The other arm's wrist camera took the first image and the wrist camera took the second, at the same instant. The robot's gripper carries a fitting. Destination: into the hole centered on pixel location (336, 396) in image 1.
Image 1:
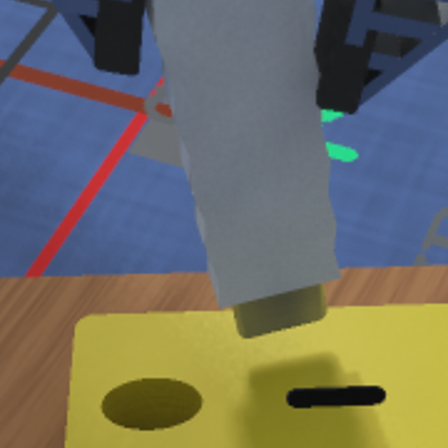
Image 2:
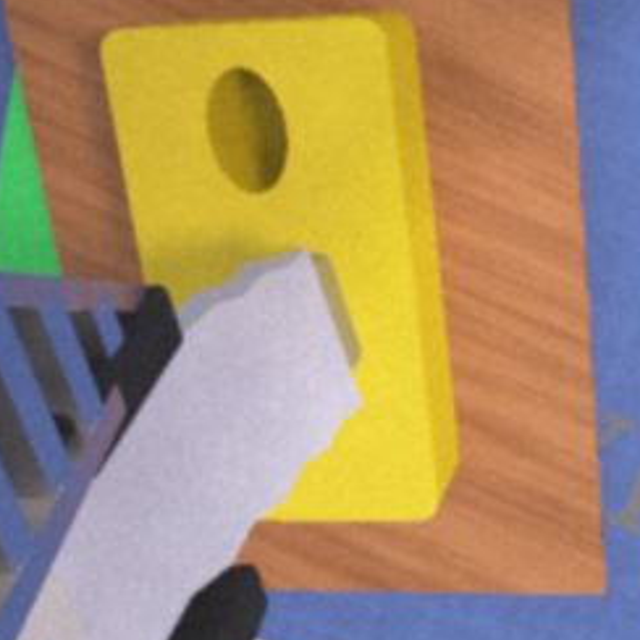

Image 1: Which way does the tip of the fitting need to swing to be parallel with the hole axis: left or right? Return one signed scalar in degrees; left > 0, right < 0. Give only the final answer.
+4
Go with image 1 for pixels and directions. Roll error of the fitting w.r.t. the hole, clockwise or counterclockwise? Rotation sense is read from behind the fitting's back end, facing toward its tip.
Counterclockwise
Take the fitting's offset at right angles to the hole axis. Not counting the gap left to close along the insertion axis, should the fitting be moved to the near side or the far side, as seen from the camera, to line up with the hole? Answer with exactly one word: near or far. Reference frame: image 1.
near
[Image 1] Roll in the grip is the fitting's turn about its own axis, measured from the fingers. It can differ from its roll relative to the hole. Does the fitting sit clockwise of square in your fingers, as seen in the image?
No
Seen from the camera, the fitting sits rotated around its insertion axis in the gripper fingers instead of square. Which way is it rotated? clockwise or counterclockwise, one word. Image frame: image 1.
counterclockwise
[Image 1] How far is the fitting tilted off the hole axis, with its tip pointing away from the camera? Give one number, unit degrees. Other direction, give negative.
-1
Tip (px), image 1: x=283, y=324
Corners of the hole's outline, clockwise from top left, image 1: x=287, y=389, x=383, y=386, x=384, y=403, x=288, y=407
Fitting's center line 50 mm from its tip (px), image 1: x=250, y=132
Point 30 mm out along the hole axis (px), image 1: x=335, y=301
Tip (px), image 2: x=337, y=307
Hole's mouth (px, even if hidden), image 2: x=281, y=351
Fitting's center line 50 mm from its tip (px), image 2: x=187, y=433
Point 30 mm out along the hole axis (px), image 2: x=198, y=431
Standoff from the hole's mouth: 7 mm
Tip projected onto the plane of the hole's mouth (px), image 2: x=352, y=292
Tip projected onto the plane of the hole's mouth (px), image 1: x=284, y=346
